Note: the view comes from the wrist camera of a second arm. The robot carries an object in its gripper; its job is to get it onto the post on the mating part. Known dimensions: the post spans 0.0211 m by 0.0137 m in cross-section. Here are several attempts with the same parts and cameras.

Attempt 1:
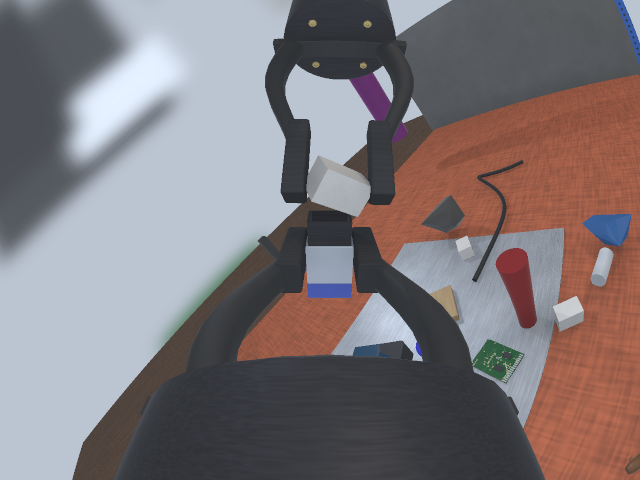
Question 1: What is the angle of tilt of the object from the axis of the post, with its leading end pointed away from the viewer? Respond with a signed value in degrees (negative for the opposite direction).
1
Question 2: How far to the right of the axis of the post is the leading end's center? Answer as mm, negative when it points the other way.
0.2
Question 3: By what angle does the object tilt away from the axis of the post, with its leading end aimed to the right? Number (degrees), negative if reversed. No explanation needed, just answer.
-27
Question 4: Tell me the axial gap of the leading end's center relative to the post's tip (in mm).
6.8

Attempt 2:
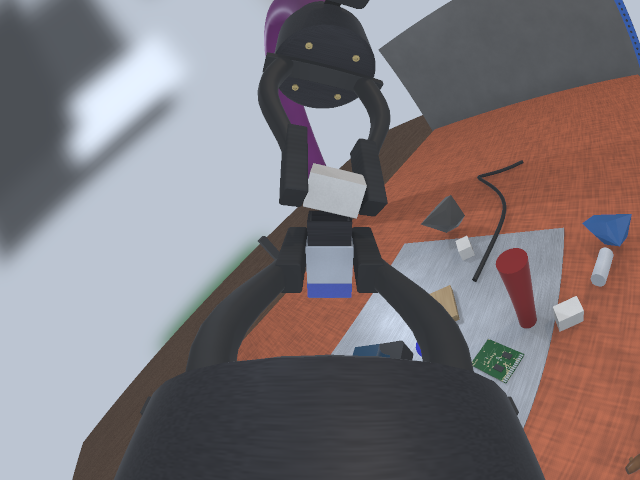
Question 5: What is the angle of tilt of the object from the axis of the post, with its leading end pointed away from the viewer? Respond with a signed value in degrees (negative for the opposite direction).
0
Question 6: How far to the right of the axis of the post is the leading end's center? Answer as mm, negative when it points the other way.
0.3
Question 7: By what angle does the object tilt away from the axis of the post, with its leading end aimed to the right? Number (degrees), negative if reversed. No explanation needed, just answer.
-14
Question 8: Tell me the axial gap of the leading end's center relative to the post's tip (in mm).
4.4

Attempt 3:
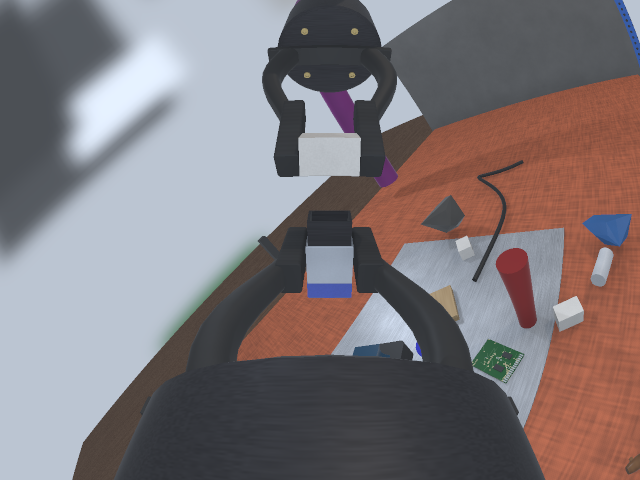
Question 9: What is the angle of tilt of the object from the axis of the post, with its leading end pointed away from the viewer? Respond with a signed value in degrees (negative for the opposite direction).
0
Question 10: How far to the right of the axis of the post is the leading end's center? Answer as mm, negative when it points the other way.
0.0
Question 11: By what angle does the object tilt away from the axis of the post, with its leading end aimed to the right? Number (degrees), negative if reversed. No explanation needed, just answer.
0
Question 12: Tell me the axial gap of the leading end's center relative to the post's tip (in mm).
22.4

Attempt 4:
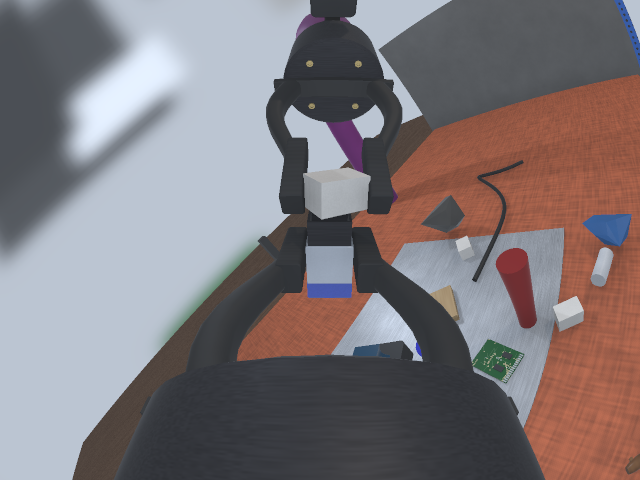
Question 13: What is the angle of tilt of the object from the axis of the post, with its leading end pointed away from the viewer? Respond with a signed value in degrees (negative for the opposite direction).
0
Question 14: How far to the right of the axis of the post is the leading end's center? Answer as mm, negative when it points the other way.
2.9
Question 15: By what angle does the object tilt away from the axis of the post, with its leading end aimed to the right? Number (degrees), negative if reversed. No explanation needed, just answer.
-1
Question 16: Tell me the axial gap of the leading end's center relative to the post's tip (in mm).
4.1

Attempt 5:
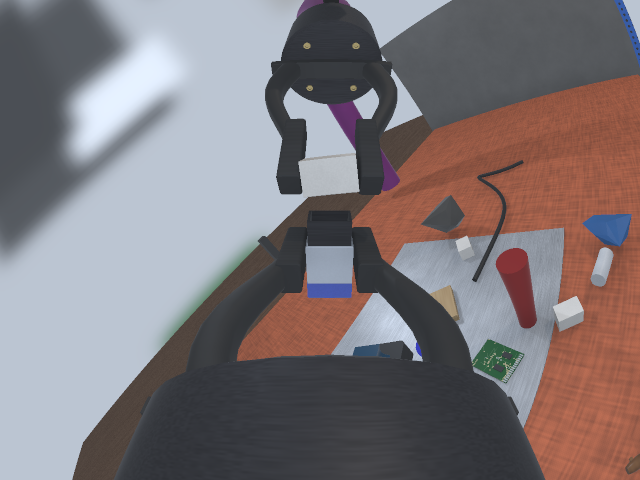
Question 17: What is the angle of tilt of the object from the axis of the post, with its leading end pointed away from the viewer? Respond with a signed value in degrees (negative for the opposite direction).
-8
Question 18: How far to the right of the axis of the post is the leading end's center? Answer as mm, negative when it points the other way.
1.3
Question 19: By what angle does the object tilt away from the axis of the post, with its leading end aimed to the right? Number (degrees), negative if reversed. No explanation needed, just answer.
7
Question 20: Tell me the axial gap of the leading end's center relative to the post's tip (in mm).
11.6

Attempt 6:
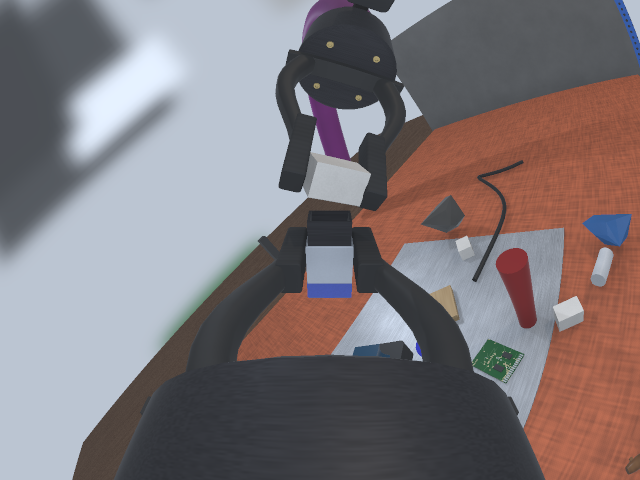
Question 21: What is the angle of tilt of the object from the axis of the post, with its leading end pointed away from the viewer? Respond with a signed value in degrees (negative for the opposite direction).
-1
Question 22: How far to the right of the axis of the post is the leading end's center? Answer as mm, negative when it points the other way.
0.0
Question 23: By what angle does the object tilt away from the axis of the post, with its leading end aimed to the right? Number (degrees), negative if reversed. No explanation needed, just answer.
-16
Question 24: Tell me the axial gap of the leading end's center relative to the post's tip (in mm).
10.0

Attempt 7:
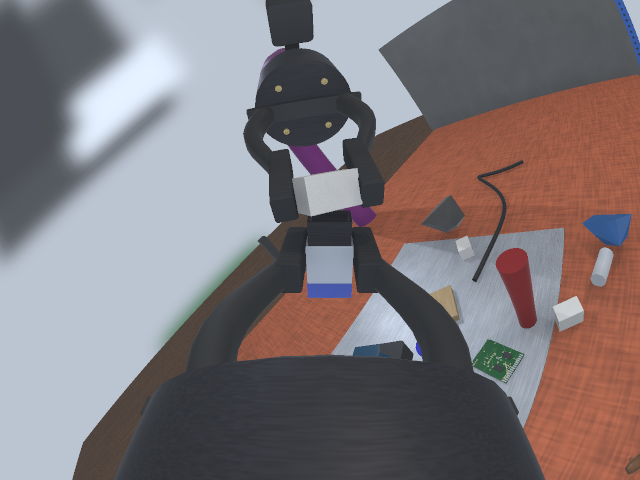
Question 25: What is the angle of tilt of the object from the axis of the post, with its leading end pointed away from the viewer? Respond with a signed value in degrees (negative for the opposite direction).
-13
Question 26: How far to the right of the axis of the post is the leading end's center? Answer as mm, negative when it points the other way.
-0.2
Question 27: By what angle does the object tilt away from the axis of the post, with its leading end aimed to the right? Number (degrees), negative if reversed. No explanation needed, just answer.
9
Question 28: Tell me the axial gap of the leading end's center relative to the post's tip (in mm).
5.6

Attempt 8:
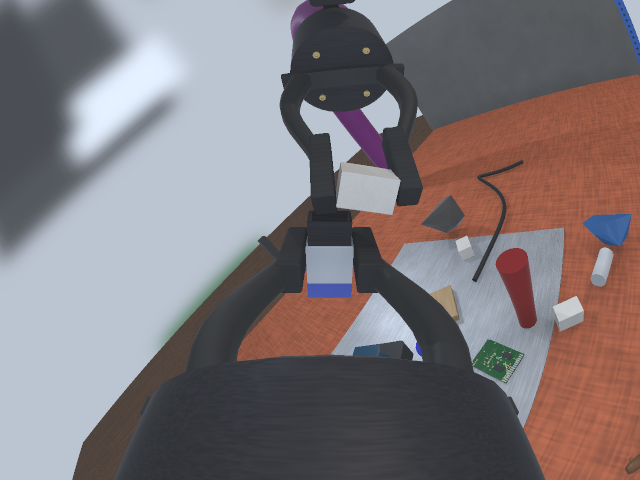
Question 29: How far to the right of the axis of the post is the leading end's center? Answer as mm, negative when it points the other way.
15.6
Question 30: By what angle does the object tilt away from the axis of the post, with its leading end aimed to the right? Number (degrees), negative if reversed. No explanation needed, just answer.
-8
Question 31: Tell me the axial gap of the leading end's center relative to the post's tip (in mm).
7.0
